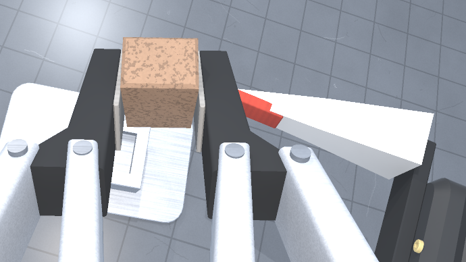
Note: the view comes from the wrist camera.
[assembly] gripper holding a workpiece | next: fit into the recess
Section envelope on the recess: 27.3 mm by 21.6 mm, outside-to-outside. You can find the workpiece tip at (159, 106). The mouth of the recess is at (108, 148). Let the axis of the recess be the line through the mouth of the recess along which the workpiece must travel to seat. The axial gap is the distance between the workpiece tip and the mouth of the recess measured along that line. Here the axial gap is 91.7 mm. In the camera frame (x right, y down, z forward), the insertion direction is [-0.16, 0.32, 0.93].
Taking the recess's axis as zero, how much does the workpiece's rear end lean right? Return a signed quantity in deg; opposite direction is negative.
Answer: -9
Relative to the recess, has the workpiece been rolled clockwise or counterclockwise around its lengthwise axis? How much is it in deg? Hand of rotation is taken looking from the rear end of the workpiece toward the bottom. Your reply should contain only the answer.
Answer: Counterclockwise, 7°
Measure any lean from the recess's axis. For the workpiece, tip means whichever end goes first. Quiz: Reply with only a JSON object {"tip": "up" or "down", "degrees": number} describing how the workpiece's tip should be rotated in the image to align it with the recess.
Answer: {"tip": "up", "degrees": 6}
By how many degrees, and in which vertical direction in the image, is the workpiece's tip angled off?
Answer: 6° down
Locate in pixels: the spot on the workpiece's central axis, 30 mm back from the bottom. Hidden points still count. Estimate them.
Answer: (159, 69)
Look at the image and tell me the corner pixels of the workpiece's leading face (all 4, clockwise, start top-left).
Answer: (131, 87), (187, 88), (187, 126), (130, 125)
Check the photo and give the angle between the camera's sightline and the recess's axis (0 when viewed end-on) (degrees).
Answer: 11°
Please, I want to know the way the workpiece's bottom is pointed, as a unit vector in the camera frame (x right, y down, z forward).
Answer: [0.00, 0.42, 0.91]
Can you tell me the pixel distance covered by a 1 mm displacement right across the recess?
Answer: 1.9
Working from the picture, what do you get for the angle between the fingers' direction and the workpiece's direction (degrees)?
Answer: 59°
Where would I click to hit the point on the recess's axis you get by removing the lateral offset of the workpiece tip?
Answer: (127, 100)
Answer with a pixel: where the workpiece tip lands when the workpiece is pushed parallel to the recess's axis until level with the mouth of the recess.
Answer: (129, 152)
